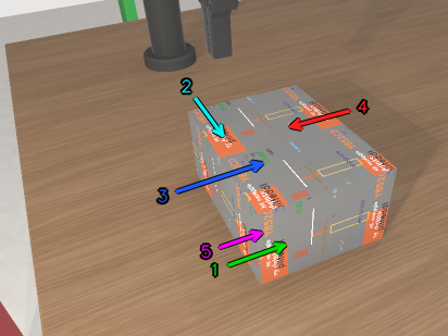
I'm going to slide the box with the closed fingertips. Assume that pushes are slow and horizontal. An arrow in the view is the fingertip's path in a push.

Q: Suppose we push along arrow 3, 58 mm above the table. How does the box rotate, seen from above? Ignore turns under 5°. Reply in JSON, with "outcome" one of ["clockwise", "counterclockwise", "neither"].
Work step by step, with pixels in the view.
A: The push goes from (177, 191) to (261, 163).
In the view, it goes mostly right.
The center of mass is at (280, 171). Projected to the push's height, it's at (280, 158).
The push's line passes through the center of mass.
Pushing right, through the center of mass, slides it with almost no turn.
Answer: {"outcome": "neither"}
